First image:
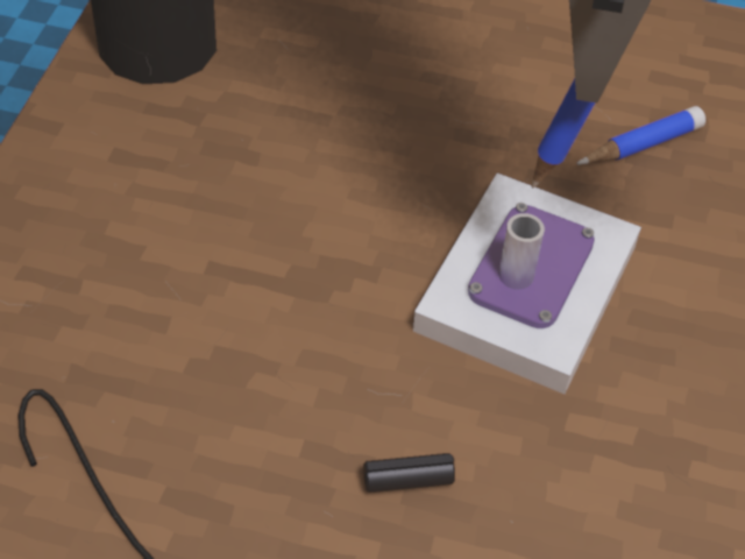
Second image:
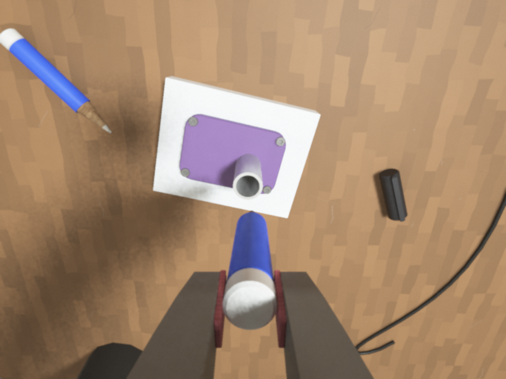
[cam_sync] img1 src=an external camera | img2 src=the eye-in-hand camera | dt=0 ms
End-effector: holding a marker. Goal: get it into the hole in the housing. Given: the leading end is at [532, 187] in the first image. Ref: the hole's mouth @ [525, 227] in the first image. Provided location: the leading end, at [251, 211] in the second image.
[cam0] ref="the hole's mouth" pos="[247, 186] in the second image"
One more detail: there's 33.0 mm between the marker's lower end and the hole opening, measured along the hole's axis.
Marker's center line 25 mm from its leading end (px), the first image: [550, 154]
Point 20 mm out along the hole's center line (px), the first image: [530, 201]
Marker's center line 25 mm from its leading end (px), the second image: [251, 225]
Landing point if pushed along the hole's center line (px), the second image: [251, 187]
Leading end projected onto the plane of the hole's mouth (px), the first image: [524, 230]
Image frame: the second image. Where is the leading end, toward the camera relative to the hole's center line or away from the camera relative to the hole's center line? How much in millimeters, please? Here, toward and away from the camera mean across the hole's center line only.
0.4 mm away
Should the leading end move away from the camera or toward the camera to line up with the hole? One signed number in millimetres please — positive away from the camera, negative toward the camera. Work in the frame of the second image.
-0.4
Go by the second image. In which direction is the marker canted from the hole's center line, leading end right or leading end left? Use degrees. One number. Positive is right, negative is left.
0.7
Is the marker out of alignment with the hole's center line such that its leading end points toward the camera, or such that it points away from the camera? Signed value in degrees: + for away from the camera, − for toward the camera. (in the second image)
12.2
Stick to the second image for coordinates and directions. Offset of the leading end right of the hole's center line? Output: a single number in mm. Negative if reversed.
2.5
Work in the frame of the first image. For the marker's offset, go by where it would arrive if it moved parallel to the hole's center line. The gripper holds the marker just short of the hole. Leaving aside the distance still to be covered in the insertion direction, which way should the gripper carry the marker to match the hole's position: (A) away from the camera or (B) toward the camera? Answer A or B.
A
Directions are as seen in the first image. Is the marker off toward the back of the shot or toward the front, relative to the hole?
Toward the front
